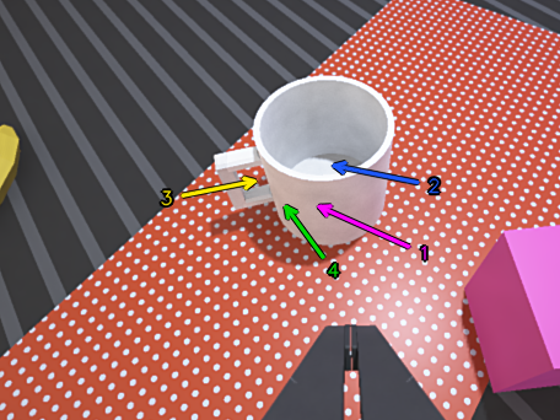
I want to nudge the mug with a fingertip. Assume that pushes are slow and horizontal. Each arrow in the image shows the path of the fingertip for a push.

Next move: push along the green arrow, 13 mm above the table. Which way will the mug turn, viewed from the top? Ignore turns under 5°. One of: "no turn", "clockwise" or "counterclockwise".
clockwise
